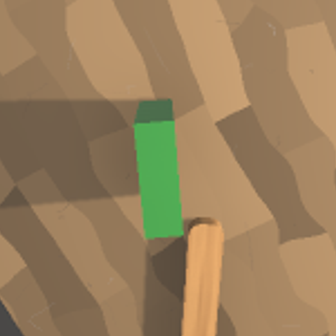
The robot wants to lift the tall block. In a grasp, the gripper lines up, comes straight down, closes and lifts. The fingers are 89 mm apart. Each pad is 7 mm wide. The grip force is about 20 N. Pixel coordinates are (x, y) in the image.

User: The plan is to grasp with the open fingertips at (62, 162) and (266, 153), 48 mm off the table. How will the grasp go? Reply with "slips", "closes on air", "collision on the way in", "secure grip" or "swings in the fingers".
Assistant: secure grip
